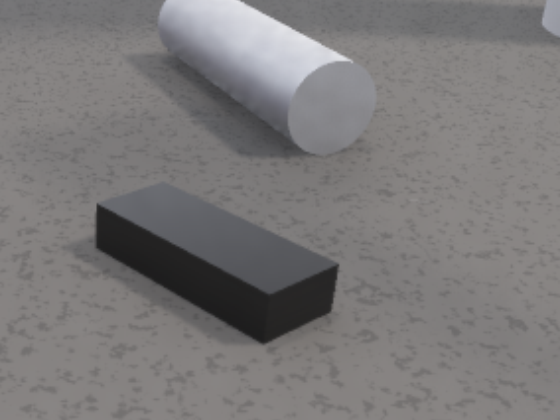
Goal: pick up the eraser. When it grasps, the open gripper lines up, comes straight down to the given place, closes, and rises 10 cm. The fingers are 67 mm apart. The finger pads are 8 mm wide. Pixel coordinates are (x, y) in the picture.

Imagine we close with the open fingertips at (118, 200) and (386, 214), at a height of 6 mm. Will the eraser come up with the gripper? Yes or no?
No
